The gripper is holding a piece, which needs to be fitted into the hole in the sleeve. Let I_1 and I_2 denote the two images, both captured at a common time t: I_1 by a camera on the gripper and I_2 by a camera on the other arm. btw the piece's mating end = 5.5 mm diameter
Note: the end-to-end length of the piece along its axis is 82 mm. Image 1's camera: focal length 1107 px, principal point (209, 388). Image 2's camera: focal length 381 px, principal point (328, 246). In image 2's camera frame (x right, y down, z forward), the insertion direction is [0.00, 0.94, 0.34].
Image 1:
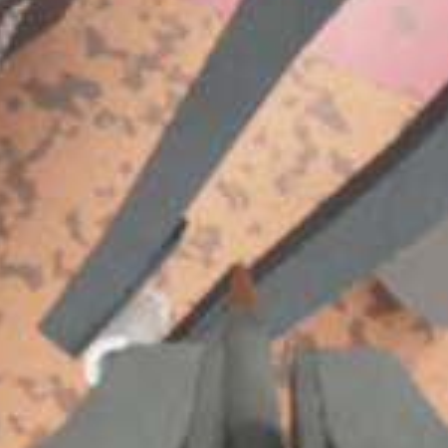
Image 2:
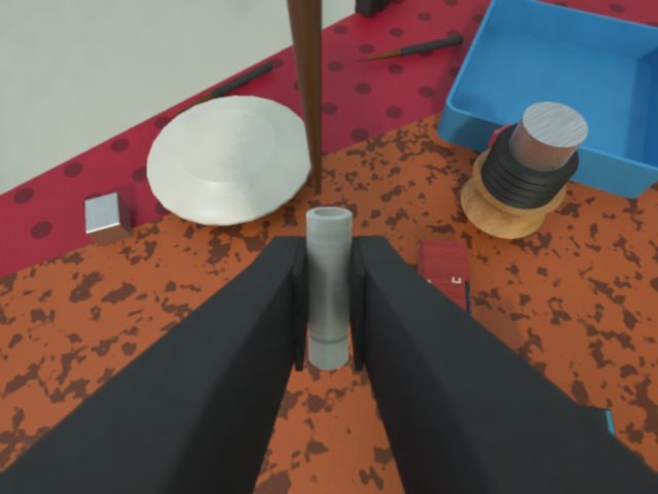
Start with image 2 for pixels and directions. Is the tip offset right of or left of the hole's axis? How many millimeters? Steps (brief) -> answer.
Tip at (318, 194), hole at (329, 212)
Gap along the axis ≈ 10.6 mm
Pushed straight in, it lands at (318, 255)
Its miss has a component of 10.5 px left
Scale that way ≈ 4.85 px/mm
Offset = 10.5 / 4.85 = 2.2 mm
Answer: 2.2 mm left
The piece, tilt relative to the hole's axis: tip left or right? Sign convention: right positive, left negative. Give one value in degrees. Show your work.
Tip at (318, 194)
20 mm back along its center line: (308, 56)
If it were straight, that would be at (317, 56)
The difference has a component of 9.1 px left
At about 6.98 px/mm, that's 9.1 / 6.98 = 1.3 mm
Its tail end leans asin(1.3 / 20) = 4° that way, so its tip points right
Answer: 4
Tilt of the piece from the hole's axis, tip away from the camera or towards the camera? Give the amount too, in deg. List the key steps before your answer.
If it were straight, the piece would be seen about 78° from end-on
It's seen about 79° from end-on
Its tail end leans 79 - 78 = 1° away from the camera, so its tip points towards the camera
Answer: 1 deg towards
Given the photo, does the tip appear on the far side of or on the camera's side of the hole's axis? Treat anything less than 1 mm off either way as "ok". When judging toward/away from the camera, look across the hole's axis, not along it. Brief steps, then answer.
Image 2: tip at (318, 194), hole at (329, 212)
Image 1: tip at (240, 262), hole at (116, 370)
Let g be the gap along the axis, d the offset away from image 2's camera, and s the offset to the right in image 2
s ≈ -2.2 mm
In image 2 it looks 2.8 mm out along the axis: 0.97 g + 0.25 d = 2.8
In image 1 it looks -22.7 mm out along the axis: 0.31 g + 0.91 d - 0.28 s = -22.7
Solving: g = 10.4 mm, d = -29.2 mm
Answer: camera's side
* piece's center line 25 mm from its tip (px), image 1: (243, 309)
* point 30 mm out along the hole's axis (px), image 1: (90, 430)
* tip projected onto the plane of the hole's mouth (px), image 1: (241, 250)
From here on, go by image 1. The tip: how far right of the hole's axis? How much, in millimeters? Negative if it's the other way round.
20.9
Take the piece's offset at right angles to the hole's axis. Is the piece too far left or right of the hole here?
right
